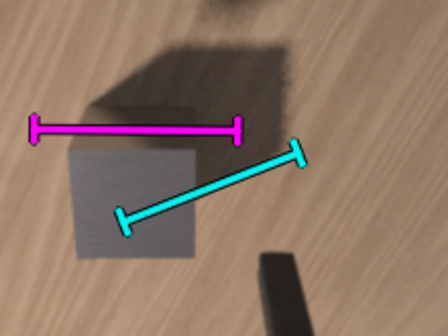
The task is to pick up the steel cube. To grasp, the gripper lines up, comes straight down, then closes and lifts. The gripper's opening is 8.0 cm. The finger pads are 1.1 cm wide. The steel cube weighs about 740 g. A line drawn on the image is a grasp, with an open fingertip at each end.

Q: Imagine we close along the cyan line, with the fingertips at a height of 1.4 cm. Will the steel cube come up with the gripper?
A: No.
